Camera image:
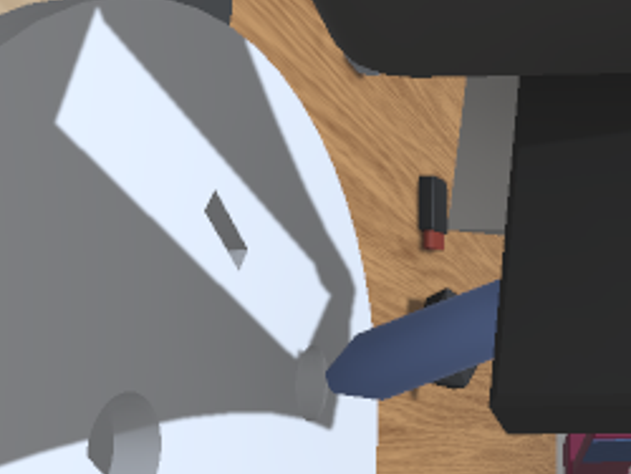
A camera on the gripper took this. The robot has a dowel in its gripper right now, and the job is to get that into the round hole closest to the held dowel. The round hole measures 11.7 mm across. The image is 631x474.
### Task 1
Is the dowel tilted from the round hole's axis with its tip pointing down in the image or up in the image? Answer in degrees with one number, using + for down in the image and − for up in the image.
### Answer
19
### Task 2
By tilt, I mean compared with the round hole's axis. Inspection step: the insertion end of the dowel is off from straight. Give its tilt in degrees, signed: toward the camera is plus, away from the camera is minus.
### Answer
-6°
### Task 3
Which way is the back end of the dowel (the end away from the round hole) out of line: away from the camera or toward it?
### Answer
Toward it
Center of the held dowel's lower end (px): (333, 381)
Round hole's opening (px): (312, 383)
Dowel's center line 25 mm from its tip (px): (476, 326)
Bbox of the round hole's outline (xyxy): [296, 346, 327, 420]
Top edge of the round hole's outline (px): (313, 346)
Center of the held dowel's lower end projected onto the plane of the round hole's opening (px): (310, 381)
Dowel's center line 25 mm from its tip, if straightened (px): (489, 379)
